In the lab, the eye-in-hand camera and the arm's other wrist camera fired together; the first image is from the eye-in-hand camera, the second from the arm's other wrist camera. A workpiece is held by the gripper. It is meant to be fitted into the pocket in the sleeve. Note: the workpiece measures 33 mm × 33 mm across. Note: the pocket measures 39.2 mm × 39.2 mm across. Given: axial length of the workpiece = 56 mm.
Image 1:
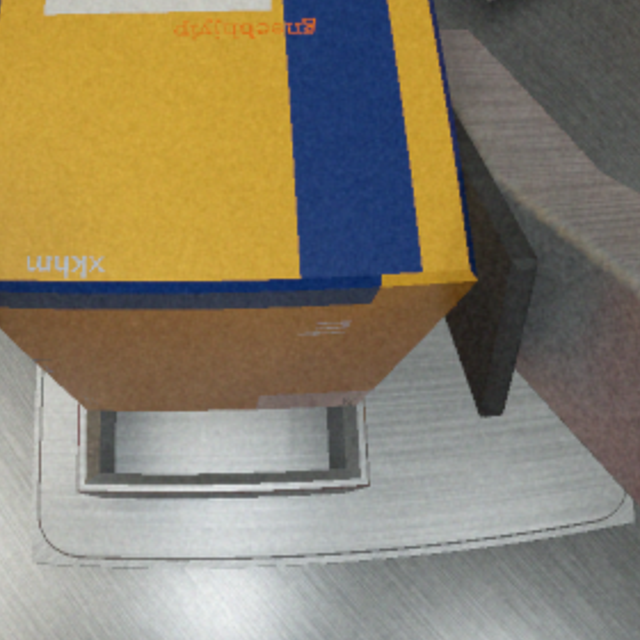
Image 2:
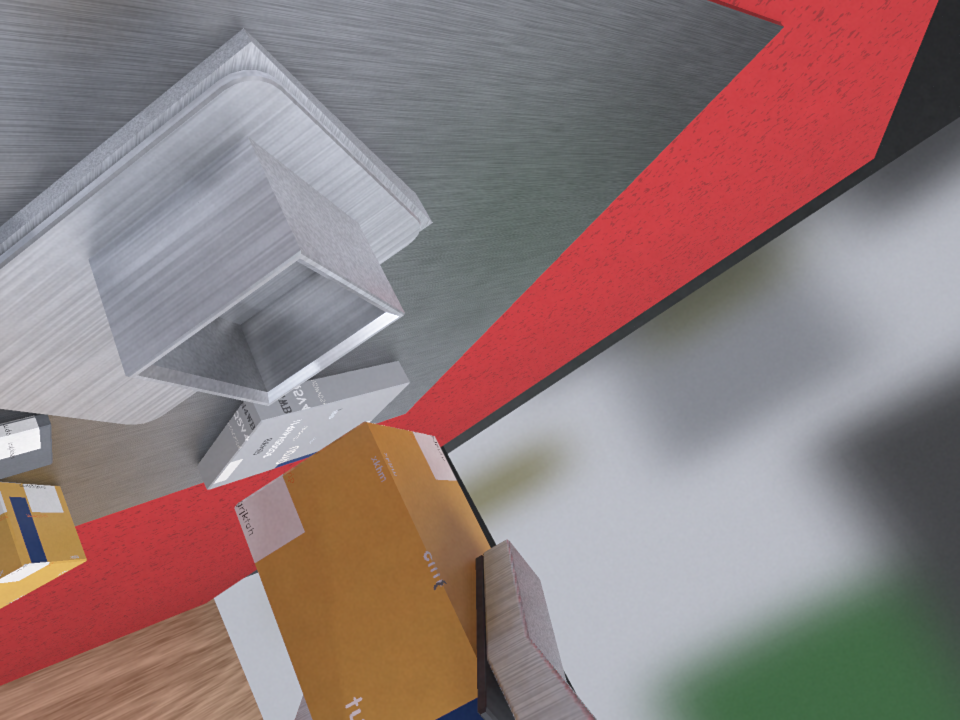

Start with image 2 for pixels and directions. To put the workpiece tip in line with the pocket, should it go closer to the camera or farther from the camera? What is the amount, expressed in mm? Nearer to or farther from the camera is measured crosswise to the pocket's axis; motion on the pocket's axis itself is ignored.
2 mm closer
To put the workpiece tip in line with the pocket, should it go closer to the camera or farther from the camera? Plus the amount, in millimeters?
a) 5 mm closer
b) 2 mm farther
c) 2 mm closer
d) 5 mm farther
c
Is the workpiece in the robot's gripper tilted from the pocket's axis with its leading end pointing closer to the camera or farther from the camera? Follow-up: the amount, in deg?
0 deg
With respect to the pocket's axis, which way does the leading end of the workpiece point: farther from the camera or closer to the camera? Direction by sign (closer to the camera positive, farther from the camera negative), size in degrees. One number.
0
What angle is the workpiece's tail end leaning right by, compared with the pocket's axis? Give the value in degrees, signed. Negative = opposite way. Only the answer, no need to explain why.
0
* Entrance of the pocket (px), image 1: (220, 353)
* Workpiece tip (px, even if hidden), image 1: (219, 284)
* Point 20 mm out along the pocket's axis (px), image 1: (220, 327)
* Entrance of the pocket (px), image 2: (282, 342)
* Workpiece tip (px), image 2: (342, 466)
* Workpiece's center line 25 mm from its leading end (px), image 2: (389, 573)
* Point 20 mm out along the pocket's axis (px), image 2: (313, 416)
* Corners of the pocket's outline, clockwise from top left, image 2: (151, 371), (298, 267), (389, 318), (270, 398)
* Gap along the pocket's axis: 32 mm
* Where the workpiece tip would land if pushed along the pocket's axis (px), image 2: (289, 345)
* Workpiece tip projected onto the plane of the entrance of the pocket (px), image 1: (219, 337)
